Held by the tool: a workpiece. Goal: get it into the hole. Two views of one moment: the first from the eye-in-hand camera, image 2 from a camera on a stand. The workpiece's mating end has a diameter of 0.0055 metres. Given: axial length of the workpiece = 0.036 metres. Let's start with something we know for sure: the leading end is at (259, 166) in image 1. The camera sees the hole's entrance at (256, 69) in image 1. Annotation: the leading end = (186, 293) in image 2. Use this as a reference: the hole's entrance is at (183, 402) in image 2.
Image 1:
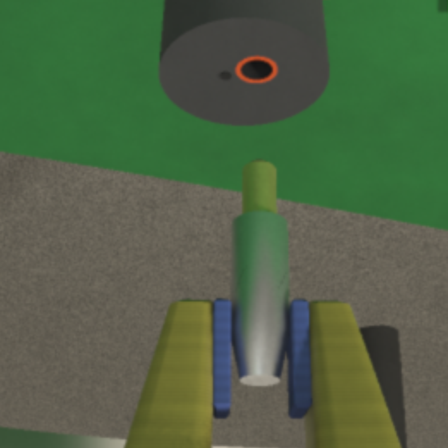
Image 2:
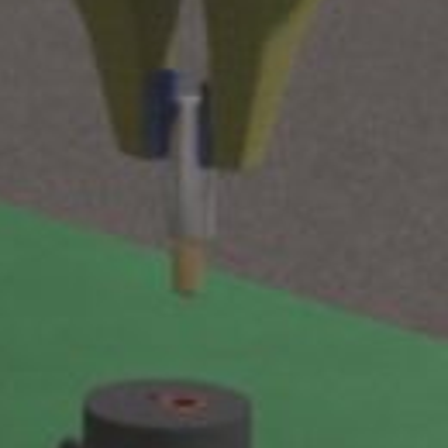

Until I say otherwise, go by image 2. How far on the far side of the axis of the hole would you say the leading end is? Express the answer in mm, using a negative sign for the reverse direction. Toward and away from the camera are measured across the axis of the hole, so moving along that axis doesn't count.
0.1

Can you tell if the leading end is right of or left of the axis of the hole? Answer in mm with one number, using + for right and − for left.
0.1

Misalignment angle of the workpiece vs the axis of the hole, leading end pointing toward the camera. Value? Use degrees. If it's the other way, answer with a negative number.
2

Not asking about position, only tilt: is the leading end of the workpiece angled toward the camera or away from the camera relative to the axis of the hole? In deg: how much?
Toward, 2°

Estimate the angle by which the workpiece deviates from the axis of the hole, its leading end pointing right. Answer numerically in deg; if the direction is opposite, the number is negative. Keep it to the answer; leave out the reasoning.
0
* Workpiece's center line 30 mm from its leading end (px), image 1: (259, 340)
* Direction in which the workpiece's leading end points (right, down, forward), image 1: [0.01, -0.89, 0.45]
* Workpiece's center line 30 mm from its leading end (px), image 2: (191, 131)
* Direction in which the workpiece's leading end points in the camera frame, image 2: [-0.02, 0.99, 0.16]
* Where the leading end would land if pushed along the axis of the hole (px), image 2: (184, 402)
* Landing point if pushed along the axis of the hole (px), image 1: (257, 69)
